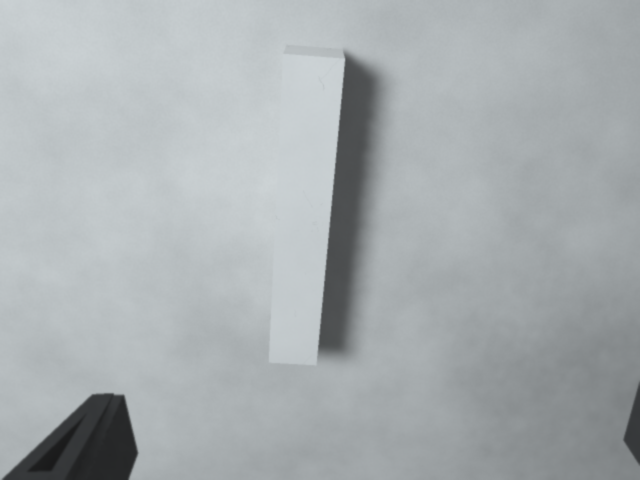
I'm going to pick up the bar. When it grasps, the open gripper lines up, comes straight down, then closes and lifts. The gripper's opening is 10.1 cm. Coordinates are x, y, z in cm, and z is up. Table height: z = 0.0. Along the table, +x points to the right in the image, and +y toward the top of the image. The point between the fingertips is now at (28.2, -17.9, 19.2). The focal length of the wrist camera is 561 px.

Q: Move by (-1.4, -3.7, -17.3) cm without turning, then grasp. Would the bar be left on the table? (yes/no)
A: no

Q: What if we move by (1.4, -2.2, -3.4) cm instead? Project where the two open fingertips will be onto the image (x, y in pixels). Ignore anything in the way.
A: (230, 393) and (599, 382)

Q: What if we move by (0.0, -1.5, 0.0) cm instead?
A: (142, 476) and (612, 464)

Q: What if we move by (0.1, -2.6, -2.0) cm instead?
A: (175, 442) and (569, 431)

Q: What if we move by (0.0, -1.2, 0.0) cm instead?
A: (140, 465) and (616, 453)

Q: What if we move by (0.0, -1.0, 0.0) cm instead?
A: (139, 459) and (618, 446)

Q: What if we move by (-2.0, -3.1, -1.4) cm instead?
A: (86, 476) and (490, 465)
